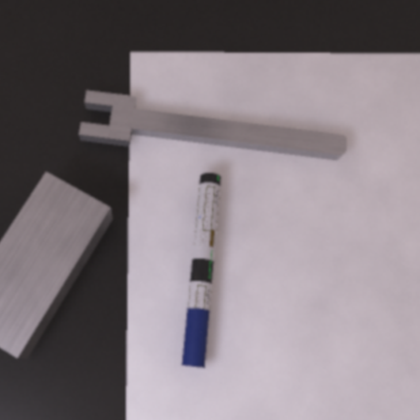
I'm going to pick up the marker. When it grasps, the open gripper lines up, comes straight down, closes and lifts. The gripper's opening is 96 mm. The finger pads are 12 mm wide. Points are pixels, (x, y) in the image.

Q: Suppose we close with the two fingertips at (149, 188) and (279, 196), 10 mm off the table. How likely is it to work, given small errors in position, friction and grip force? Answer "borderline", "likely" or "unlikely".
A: borderline
